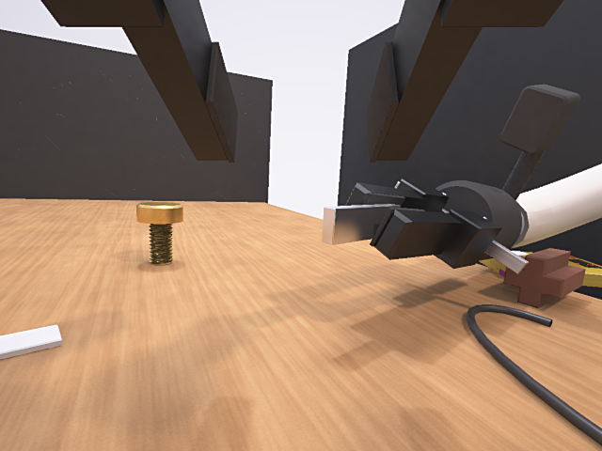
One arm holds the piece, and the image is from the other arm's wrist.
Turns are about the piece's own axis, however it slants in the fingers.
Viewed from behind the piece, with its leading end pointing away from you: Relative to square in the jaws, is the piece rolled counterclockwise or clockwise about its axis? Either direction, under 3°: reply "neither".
clockwise

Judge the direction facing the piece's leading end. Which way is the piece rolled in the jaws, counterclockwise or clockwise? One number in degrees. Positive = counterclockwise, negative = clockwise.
24

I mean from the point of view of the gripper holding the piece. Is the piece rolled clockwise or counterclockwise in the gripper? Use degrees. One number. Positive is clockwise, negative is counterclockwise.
24
